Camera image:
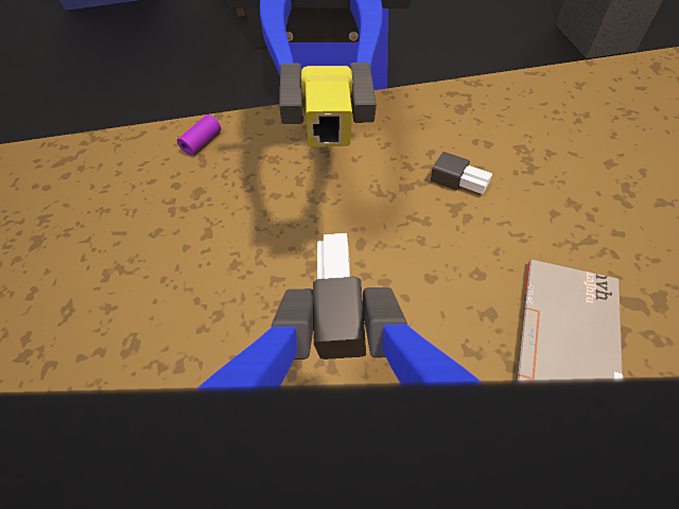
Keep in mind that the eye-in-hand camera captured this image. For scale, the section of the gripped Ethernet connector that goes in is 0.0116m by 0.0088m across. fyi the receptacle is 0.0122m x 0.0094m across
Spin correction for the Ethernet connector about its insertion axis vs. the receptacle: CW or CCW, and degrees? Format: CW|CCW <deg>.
CW 6
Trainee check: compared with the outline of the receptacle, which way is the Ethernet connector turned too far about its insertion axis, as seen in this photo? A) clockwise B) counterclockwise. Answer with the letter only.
B
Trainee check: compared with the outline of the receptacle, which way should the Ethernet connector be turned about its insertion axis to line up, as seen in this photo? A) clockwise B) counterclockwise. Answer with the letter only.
A
